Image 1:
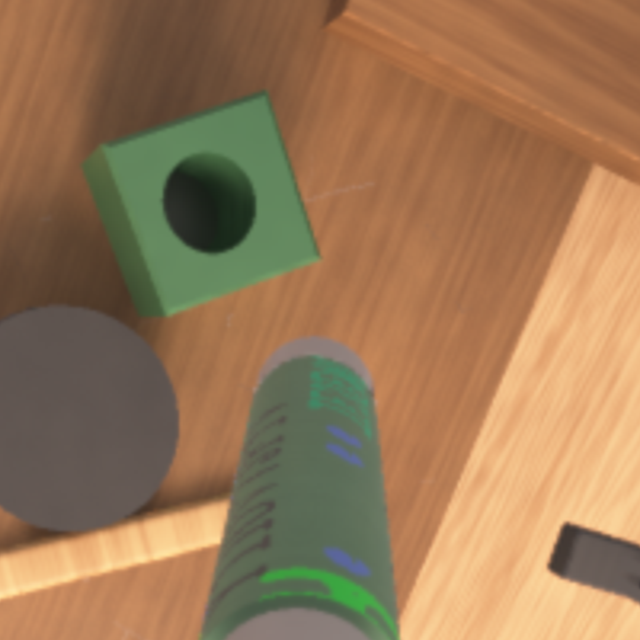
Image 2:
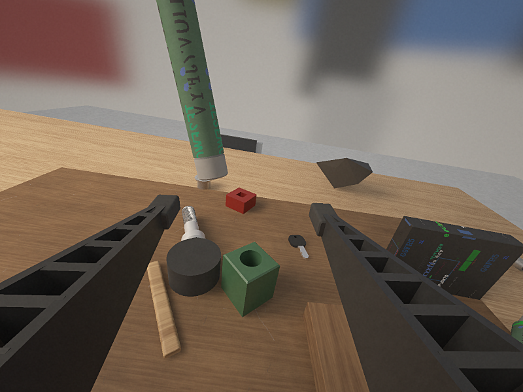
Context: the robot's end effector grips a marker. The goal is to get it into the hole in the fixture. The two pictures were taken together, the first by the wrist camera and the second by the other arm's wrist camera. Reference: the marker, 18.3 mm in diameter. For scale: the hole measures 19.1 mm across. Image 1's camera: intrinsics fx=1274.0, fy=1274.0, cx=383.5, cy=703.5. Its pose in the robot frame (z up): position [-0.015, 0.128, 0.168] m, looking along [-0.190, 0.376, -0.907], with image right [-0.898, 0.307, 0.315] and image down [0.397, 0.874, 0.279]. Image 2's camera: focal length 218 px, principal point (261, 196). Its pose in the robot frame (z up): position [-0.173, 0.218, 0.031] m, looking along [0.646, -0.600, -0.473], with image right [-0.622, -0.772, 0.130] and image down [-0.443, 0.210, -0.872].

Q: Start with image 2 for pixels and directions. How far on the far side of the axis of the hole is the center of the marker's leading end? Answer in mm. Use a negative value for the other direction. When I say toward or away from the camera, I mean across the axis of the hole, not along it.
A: -10
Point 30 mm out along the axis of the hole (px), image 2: (255, 229)
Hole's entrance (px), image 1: (209, 203)
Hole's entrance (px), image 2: (251, 258)
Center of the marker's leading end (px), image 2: (213, 177)

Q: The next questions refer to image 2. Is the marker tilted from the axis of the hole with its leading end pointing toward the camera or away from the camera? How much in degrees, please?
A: Toward, 13 degrees
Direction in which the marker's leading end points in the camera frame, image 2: [0.15, 0.95, 0.29]
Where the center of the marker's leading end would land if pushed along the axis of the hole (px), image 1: (218, 373)
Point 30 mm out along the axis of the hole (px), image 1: (242, 190)
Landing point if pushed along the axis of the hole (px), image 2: (211, 265)

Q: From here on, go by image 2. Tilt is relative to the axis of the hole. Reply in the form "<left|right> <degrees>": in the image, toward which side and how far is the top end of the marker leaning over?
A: left 15

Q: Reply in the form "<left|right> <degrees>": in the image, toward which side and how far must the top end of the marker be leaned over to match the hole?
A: right 15
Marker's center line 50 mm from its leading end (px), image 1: (309, 502)
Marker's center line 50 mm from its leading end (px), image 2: (194, 89)
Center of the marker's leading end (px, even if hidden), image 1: (314, 395)

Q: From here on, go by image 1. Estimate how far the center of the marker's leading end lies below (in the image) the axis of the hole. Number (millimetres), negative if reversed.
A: 33
